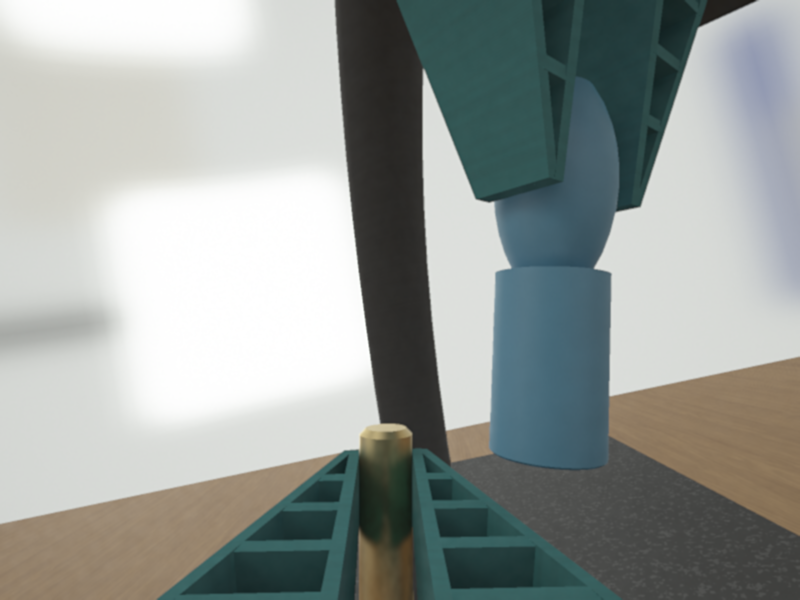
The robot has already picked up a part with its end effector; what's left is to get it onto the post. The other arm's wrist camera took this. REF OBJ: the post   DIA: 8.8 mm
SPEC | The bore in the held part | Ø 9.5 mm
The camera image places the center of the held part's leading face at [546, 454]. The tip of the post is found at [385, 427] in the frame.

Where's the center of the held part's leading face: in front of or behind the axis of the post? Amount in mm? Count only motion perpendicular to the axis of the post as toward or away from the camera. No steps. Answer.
18 mm in front
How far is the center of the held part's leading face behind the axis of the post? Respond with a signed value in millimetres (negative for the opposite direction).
-18
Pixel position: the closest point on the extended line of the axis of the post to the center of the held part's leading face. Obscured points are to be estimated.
[385, 424]
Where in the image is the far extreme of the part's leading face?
[536, 442]
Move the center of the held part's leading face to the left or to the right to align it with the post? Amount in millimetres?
22 mm left
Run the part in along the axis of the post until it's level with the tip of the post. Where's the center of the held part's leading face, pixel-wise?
[546, 458]
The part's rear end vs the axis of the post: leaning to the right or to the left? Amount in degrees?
3.1° right
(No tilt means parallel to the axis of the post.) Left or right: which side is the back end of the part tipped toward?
Right
